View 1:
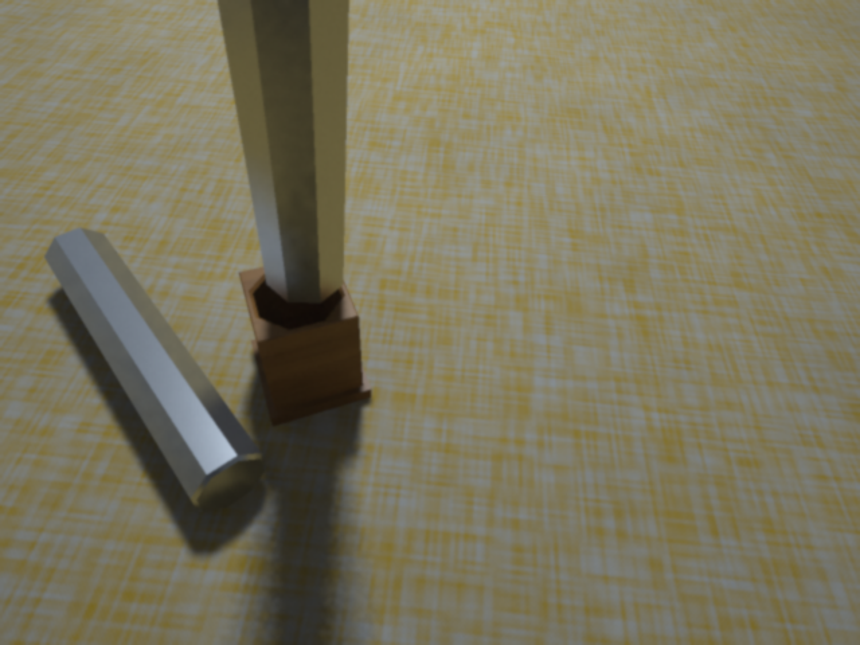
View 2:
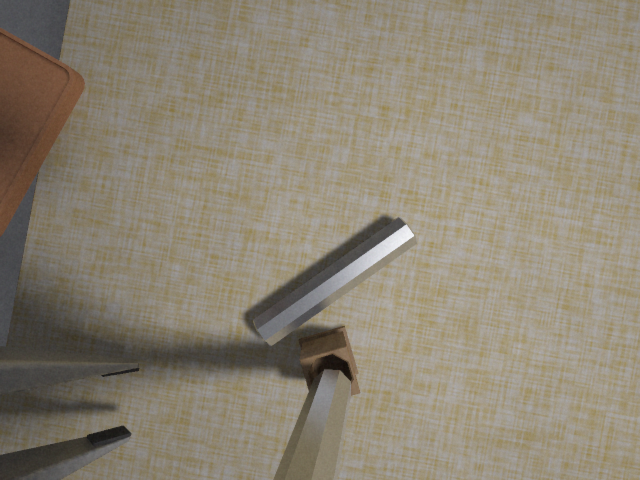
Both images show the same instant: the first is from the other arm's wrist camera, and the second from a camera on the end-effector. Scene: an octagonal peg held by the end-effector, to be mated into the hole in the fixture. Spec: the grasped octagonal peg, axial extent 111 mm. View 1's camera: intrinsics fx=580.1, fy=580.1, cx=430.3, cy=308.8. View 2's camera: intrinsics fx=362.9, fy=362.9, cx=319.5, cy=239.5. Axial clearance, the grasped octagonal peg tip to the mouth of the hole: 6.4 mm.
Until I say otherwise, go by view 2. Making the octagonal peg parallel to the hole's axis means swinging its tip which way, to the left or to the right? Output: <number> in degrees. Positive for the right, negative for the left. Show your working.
Tip at (332, 386)
50 mm back along its center line: (315, 446)
If it were straight, that would be at (336, 438)
The difference has a component of 21.5 px to the left
At about 2.55 px/mm, that's 21.5 / 2.55 = 8.4 mm
Its rear end leans asin(8.4 / 50) = 10° that way, so its tip points to the right
=> -10

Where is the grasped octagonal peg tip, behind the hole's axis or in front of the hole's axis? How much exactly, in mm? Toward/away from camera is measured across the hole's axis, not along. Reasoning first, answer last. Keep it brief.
View 2: tip at (332, 386), hole at (330, 376)
View 1: tip at (306, 273), hole at (297, 293)
Let g be the gap along the axis, d the offset away from view 2's camera, and s the offset to the right in view 2
s ≈ 0.8 mm
In view 2 it looks 5.2 mm out along the axis: 0.35 g + 0.94 d - 0.01 s = 5.2
In view 1 it looks 4.8 mm out along the axis: 0.69 g - 0.07 d + 0.72 s = 4.8
Solving: g = 6.4 mm, d = 3.1 mm
=> behind, 3.1 mm

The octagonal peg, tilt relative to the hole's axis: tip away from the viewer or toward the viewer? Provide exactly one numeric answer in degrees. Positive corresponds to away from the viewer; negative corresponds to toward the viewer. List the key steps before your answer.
Tip at (332, 386)
50 mm back along its center line: (315, 446)
If it were straight, that would be at (336, 438)
The difference has a component of 7.4 px away from the viewer
At about 2.55 px/mm, that's 7.4 / 2.55 = 2.9 mm
Its rear end leans asin(2.9 / 50) = 3° that way, so its tip points toward the viewer
=> -3
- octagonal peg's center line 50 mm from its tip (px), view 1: (295, 124)
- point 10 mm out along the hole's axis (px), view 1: (292, 267)
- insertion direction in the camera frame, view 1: [-0.05, 0.66, 0.75]
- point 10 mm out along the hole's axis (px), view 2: (330, 383)
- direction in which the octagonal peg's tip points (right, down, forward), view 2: [0.16, -0.07, 0.98]
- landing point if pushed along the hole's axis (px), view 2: (332, 382)
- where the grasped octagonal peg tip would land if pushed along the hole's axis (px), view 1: (308, 289)

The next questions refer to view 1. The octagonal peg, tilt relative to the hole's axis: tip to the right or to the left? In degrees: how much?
left, 2°
